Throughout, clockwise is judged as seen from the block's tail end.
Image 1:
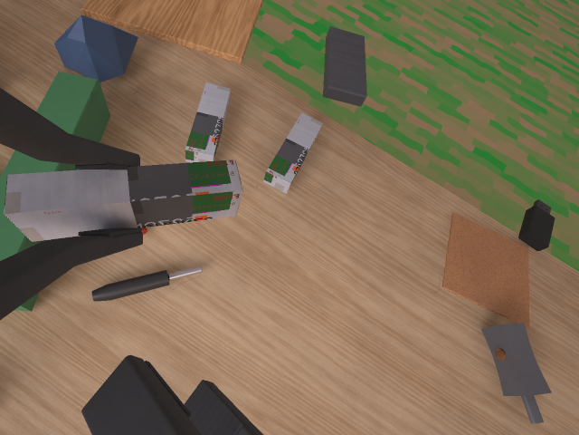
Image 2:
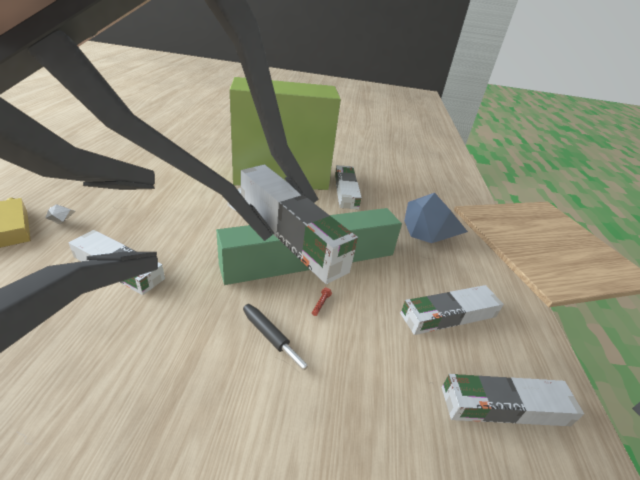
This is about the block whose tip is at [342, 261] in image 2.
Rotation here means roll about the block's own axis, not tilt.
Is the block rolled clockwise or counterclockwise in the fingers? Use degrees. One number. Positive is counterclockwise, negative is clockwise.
31

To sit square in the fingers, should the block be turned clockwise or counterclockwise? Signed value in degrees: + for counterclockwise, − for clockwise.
-31
